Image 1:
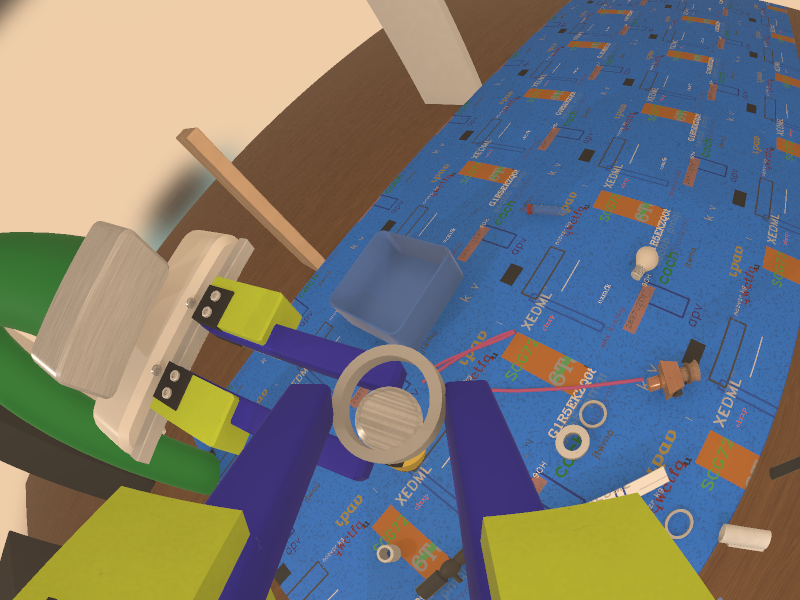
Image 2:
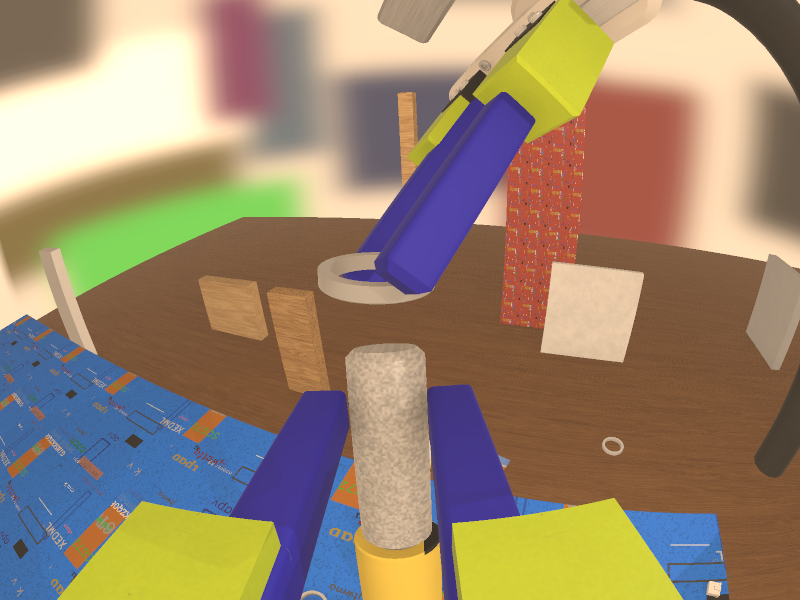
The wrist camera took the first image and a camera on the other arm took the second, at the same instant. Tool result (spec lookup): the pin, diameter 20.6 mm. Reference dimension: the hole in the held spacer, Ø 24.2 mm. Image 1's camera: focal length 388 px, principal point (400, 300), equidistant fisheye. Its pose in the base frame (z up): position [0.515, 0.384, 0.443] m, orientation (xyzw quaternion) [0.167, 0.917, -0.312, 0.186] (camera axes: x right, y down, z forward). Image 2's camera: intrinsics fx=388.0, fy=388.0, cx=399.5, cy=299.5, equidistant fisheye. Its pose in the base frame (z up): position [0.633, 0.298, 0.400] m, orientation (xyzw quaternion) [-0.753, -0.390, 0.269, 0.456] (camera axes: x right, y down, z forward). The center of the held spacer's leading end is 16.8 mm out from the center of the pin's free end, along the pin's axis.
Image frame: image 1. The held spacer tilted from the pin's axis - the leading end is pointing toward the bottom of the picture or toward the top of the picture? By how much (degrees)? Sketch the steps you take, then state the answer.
Leading end at (390, 405)
10 mm back along its center line: (372, 396)
If it were straight, that would be at (387, 397)
The difference has a component of 1.2 px toward the top of the picture
At about 4.18 px/mm, that's 1.2 / 4.18 = 0.3 mm
Its back end leans asin(0.3 / 10) = 2° that way, so its leading end points toward the bottom of the picture
Answer: 2° down
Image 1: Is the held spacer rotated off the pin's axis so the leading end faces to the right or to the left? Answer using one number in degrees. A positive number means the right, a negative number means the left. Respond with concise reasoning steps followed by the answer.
Leading end at (390, 405)
10 mm back along its center line: (372, 396)
If it were straight, that would be at (387, 397)
The difference has a component of 15.1 px to the left
At about 4.3 px/mm, that's 15.1 / 4.3 = 3.5 mm
Its back end leans asin(3.5 / 10) = 20° that way, so its leading end points to the right
Answer: 20
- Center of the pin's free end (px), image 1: (388, 418)
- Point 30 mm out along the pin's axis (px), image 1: (377, 397)
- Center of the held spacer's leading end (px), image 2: (376, 282)
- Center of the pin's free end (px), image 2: (384, 347)
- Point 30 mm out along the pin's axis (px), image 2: (378, 231)
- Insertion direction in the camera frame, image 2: [0.06, 1.00, 0.02]
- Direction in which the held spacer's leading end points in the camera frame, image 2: [-0.03, 0.93, 0.36]
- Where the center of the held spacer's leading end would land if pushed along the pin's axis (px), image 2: (380, 347)
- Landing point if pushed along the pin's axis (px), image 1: (394, 416)
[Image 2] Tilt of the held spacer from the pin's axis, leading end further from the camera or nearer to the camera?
Further
